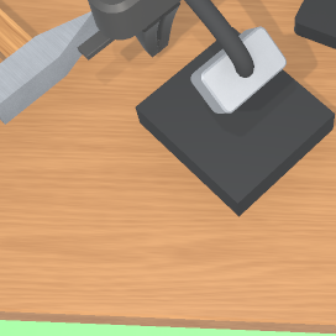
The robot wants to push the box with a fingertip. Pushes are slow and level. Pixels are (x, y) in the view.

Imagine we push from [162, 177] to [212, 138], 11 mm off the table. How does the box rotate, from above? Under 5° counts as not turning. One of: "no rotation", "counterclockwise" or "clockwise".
no rotation
